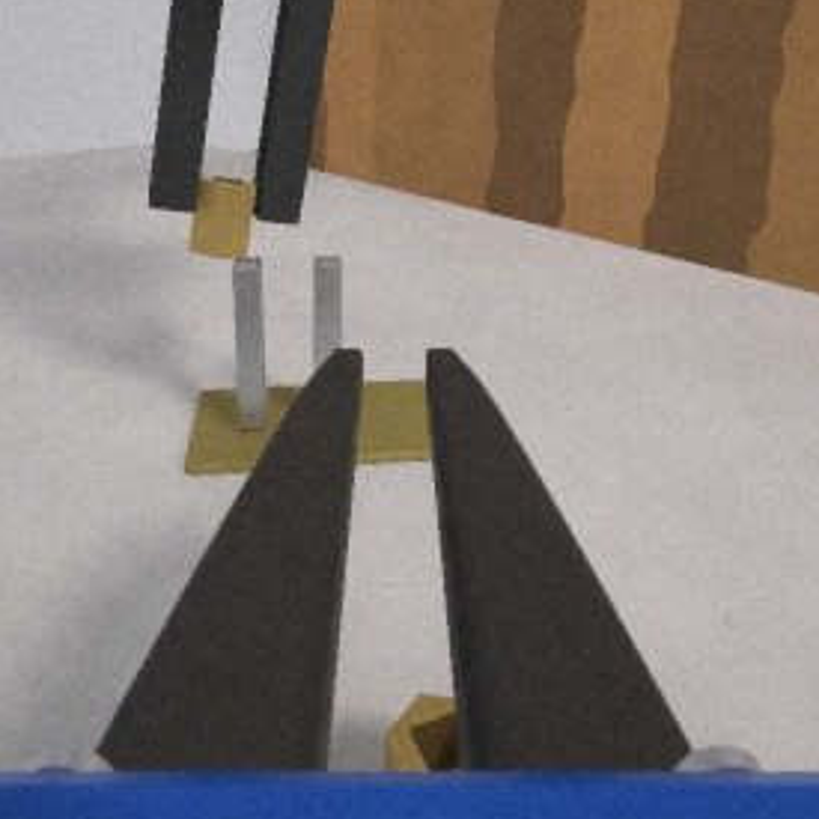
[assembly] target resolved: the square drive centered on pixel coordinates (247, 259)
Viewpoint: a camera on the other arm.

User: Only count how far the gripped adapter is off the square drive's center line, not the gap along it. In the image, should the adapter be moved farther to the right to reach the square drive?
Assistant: Yes
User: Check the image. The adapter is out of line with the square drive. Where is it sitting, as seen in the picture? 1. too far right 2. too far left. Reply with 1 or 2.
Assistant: 2
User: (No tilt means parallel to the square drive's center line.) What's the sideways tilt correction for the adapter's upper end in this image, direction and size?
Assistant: Left, 10°
